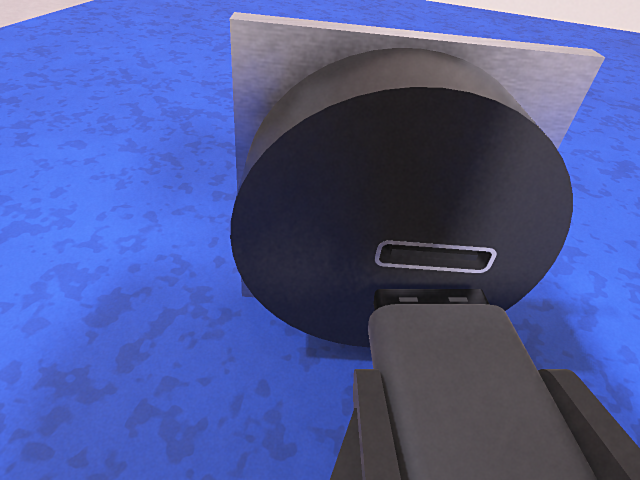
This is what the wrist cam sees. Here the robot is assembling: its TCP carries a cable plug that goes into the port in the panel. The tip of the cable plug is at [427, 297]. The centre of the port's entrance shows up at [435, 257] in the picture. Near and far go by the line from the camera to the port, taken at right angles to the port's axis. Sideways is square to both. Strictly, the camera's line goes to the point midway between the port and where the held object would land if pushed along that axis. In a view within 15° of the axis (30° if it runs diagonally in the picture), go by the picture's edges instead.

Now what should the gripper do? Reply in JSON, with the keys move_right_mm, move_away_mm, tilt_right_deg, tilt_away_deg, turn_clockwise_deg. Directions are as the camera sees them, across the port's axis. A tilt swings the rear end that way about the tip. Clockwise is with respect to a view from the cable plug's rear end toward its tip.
{"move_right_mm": 3.9, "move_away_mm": -7.2, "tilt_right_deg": -3, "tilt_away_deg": 7, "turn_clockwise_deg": 5}
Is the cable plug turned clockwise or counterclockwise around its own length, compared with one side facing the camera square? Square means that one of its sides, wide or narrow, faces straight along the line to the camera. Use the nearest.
Clockwise
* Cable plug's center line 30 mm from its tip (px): [466, 416]
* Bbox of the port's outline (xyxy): [380, 244, 491, 269]
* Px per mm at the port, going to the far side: 3.2
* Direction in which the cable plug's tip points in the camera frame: [0.00, -0.54, 0.84]
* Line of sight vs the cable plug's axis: 43 degrees
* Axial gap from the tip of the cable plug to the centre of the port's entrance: 5 mm
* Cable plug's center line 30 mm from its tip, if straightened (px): [460, 429]
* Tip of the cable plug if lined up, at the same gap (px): [439, 272]
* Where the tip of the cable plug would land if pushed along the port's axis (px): [423, 282]
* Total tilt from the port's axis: 8 degrees
